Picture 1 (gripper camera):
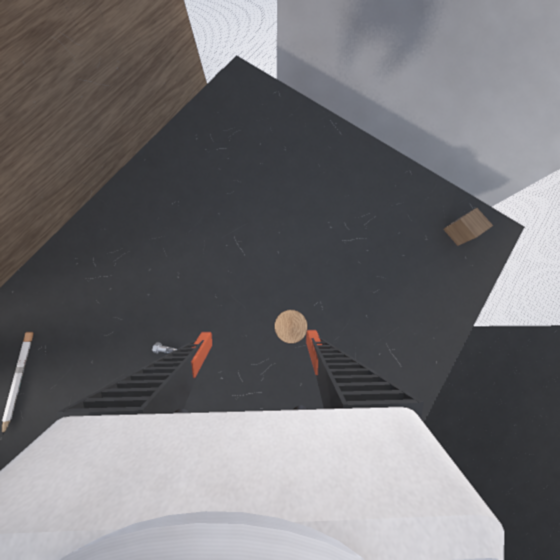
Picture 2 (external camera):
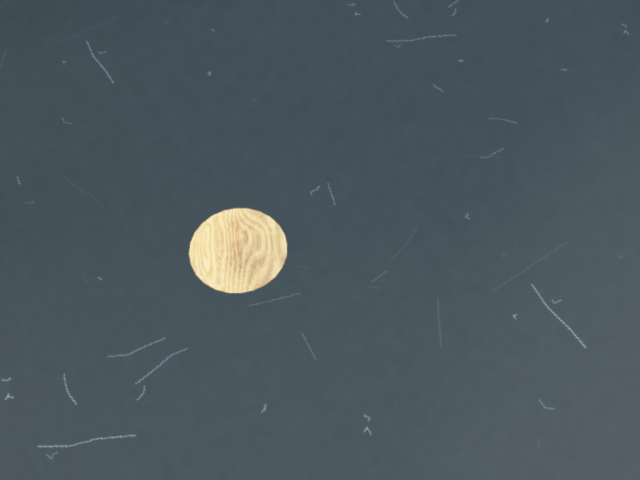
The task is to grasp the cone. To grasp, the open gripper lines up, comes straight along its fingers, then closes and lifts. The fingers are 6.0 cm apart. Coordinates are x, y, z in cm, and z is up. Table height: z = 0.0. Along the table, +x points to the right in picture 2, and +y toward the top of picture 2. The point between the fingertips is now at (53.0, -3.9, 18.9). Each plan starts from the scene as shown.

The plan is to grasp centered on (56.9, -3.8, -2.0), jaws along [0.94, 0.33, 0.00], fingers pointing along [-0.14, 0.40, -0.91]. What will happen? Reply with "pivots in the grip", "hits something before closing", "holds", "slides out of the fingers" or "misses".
hits something before closing

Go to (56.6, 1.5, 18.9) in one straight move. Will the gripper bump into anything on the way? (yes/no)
no

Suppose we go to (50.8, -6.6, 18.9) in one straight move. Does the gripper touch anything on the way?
No
